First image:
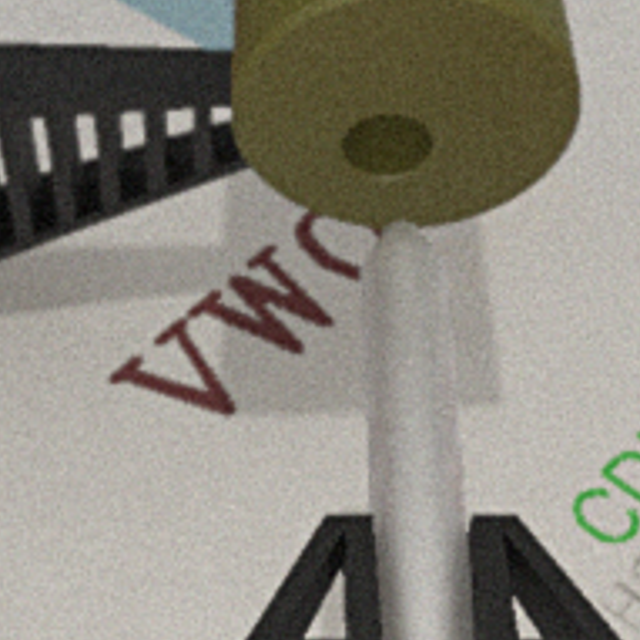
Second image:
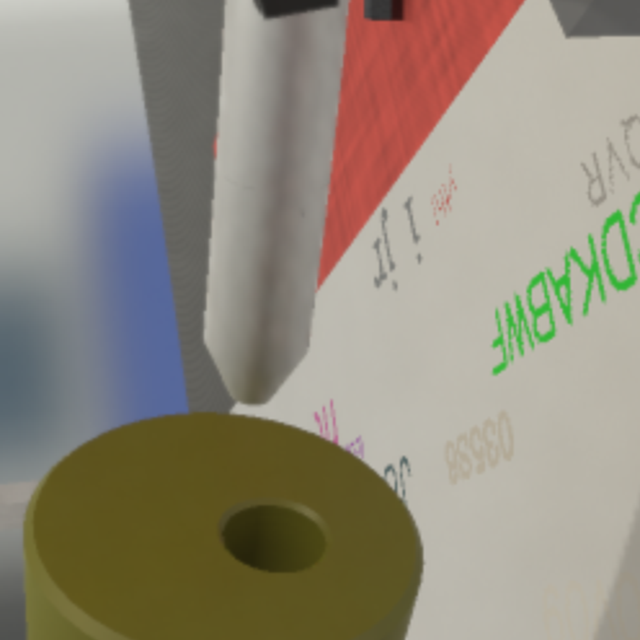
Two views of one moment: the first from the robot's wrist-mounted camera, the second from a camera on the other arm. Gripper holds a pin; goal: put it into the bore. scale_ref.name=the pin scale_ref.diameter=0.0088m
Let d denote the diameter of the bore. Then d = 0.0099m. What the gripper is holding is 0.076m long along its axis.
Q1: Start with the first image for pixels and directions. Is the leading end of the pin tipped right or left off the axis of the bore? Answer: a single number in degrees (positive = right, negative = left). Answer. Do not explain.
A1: 0
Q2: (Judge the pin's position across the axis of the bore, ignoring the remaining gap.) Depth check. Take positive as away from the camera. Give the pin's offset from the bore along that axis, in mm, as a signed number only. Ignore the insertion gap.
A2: -3.7
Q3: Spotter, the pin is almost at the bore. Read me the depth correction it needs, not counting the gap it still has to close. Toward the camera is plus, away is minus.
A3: -3.7 mm
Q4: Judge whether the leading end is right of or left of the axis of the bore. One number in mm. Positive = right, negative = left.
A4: 0.8
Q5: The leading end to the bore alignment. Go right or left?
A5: left
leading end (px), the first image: (400, 232)
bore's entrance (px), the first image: (387, 148)
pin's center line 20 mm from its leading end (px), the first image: (411, 395)
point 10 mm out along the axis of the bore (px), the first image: (392, 216)
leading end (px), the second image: (250, 393)
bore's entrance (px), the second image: (275, 533)
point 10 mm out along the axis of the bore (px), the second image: (287, 447)
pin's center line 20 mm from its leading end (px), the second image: (272, 175)
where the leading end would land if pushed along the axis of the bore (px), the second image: (235, 531)
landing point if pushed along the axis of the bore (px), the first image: (393, 125)
